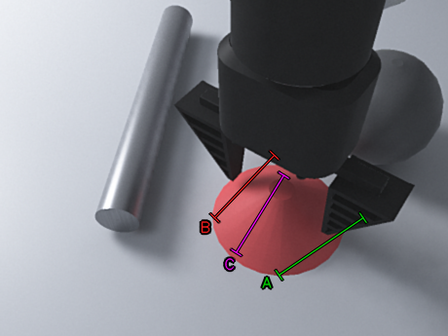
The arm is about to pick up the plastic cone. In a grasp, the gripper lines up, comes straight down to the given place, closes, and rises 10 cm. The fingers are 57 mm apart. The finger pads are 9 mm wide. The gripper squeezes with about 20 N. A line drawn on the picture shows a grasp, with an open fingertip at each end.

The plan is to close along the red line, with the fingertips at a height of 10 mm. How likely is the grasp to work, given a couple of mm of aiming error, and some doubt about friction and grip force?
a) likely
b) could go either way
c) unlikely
c
